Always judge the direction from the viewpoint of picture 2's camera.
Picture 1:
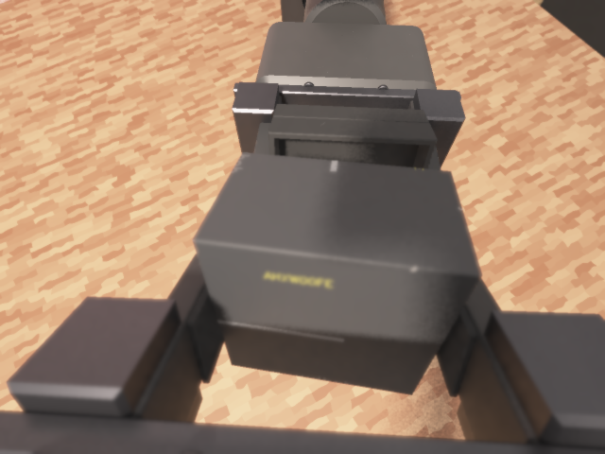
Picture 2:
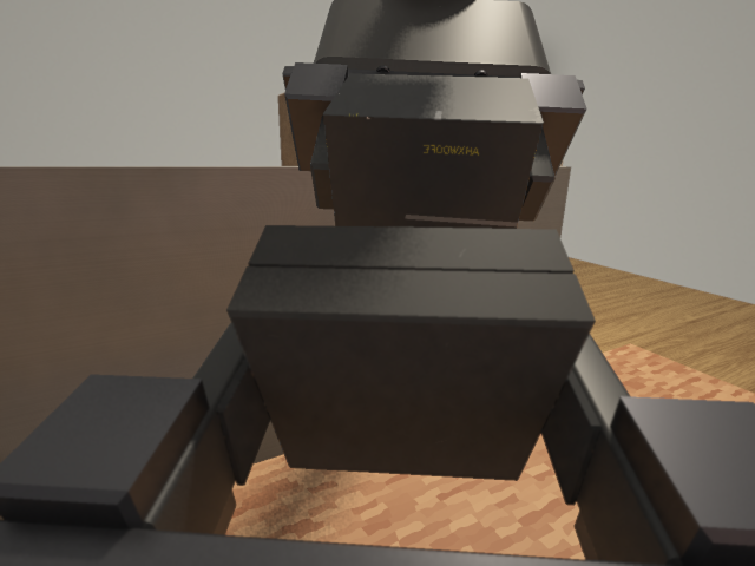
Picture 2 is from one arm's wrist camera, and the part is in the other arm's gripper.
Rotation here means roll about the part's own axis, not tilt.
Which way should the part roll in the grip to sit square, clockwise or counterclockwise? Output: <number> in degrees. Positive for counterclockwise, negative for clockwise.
-3
